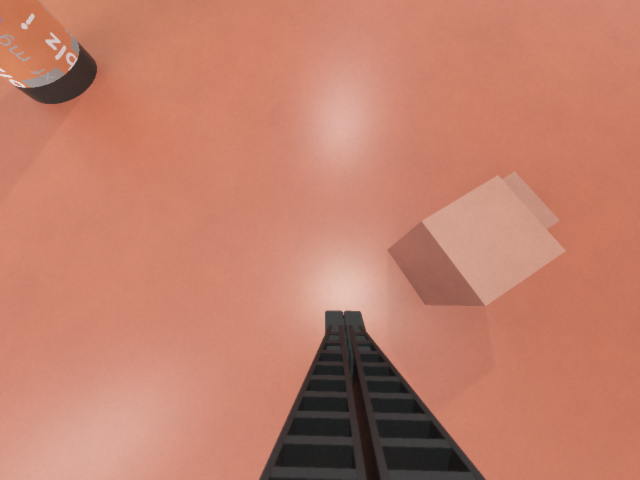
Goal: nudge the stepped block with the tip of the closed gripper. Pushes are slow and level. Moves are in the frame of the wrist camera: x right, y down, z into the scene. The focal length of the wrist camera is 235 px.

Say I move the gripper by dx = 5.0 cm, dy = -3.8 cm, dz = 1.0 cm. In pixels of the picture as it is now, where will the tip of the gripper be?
(428, 248)

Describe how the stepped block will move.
It slides, and turns clockwise by about 10° (seen from above).
